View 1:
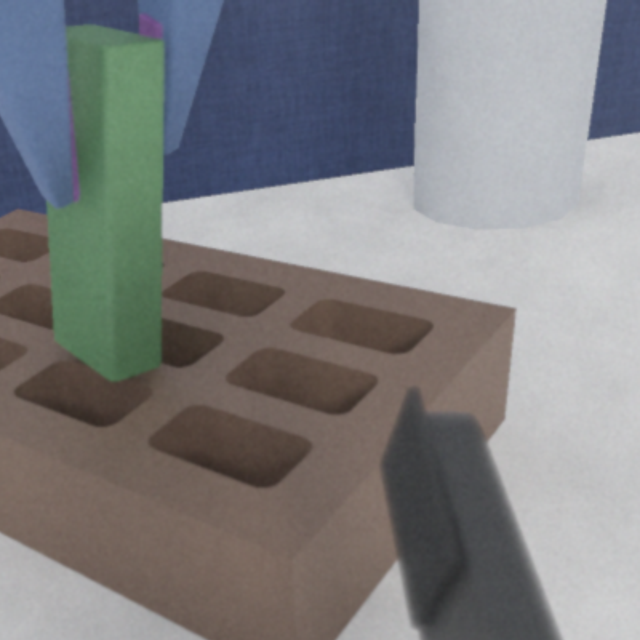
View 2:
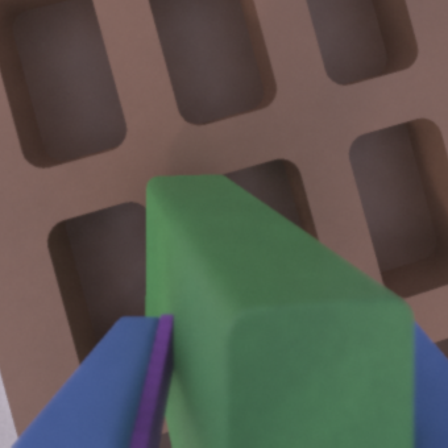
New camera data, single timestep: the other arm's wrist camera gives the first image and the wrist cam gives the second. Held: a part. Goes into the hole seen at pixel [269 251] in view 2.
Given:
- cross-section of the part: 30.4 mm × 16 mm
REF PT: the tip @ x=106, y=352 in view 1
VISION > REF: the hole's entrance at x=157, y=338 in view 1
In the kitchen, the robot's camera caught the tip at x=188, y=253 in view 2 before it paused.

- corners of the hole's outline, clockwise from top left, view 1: x=86, y=340, x=133, y=310, x=230, y=336, x=185, y=370
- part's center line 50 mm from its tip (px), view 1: x=101, y=165
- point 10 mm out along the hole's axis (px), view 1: x=153, y=306
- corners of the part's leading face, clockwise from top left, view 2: x=146, y=176, x=229, y=173, x=228, y=328, x=145, y=335
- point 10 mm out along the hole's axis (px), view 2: x=276, y=262
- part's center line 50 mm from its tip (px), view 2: x=243, y=352
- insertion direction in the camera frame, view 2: [-0.13, 0.04, 0.99]
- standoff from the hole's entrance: 2.4 mm
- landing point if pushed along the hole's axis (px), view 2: x=187, y=251
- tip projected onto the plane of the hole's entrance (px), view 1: x=107, y=360
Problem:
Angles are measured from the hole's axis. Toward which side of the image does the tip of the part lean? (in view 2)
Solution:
Left
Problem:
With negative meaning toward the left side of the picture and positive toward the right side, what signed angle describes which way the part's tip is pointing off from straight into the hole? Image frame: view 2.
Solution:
-7°
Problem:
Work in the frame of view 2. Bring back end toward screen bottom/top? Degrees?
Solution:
Toward screen top, 2°
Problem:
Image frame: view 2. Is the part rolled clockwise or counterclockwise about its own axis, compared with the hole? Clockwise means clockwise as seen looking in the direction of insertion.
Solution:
clockwise
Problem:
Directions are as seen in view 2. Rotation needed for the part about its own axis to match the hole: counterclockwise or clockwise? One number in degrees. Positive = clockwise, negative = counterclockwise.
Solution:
-15
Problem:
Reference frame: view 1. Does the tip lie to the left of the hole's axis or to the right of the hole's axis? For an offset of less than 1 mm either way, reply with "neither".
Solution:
left
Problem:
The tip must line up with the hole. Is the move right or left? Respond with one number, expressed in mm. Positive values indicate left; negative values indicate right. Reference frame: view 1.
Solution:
-14.3
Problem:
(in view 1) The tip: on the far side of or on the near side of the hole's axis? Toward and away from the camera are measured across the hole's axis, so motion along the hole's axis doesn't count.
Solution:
near side
